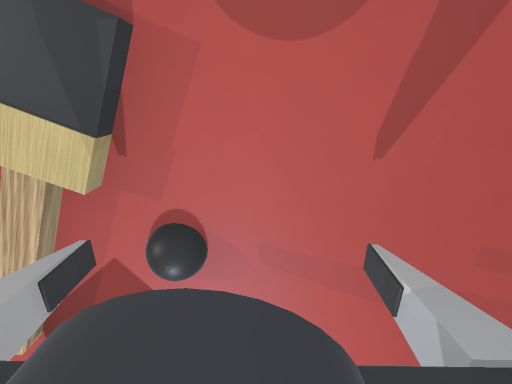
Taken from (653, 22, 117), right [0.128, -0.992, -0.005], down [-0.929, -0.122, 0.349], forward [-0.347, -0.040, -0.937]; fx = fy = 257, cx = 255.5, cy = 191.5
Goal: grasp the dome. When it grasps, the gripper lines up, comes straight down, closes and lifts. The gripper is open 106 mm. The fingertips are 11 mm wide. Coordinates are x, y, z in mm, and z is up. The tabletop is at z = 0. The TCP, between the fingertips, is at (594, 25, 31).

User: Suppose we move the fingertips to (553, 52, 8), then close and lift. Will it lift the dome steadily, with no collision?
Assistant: No

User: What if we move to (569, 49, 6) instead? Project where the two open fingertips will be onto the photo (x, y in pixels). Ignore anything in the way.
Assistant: (81, 260) and (288, 263)
